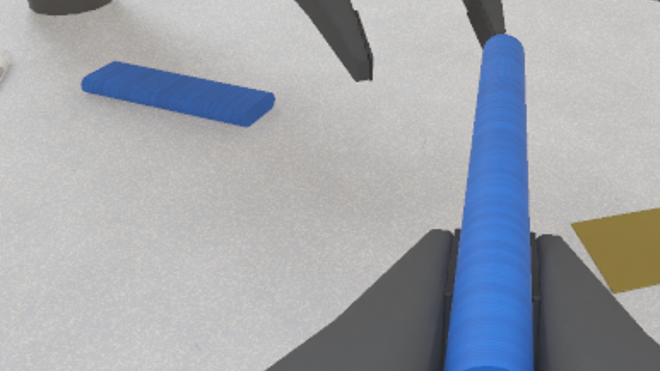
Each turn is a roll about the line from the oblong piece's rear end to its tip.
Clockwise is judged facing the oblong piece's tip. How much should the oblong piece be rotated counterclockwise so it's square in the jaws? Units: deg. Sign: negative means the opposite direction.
0.0

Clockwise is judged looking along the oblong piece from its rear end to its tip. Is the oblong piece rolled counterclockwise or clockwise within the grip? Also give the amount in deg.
0.0 deg
